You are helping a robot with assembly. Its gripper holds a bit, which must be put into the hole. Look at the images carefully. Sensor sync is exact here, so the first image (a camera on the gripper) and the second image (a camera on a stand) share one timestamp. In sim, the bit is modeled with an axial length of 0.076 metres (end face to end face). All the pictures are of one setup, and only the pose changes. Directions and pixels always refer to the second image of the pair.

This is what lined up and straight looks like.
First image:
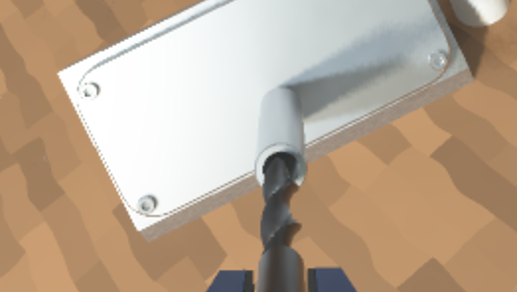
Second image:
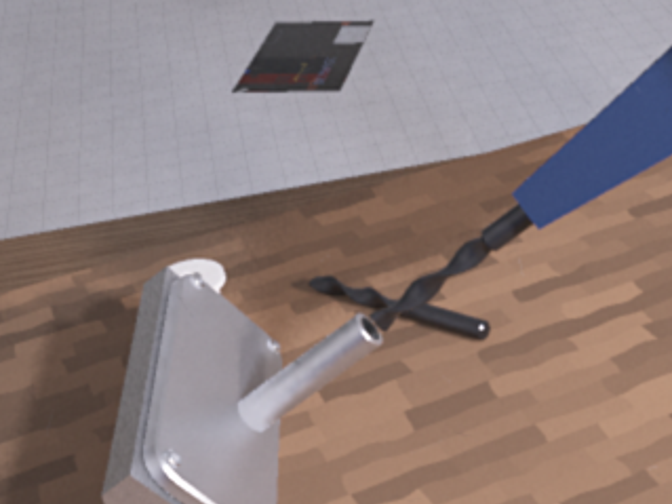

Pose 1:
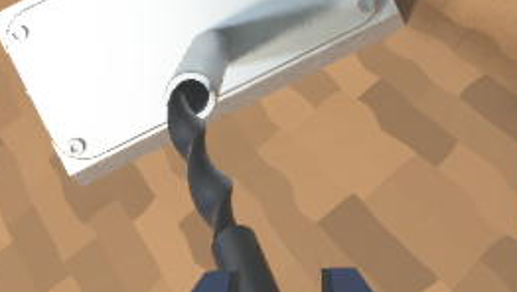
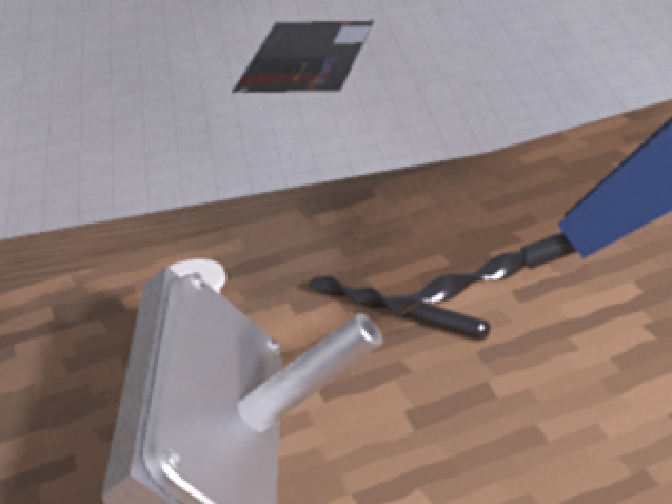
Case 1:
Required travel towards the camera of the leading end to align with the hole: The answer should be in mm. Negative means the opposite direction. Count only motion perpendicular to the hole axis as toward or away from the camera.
-1.5

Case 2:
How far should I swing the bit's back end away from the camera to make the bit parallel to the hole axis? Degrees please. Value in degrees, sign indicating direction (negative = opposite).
-20
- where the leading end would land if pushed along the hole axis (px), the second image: (366, 326)
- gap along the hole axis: 9.7 mm

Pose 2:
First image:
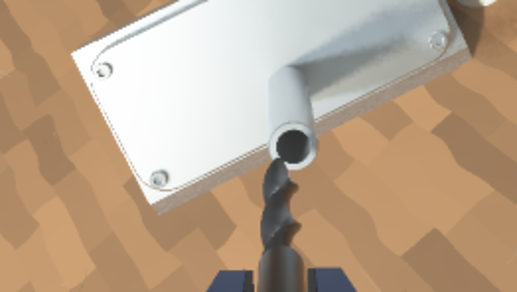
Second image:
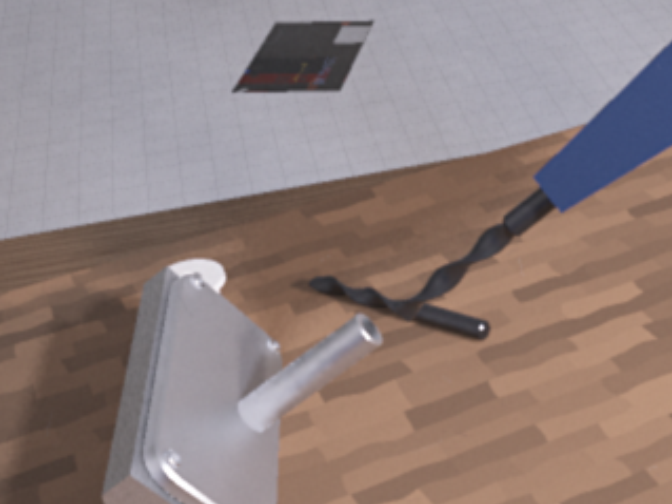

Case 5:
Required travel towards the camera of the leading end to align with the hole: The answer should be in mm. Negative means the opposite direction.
-3.0

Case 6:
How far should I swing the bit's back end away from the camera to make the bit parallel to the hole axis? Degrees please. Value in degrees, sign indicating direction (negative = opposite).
1
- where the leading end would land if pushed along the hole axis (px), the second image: (370, 335)
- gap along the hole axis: 11.7 mm
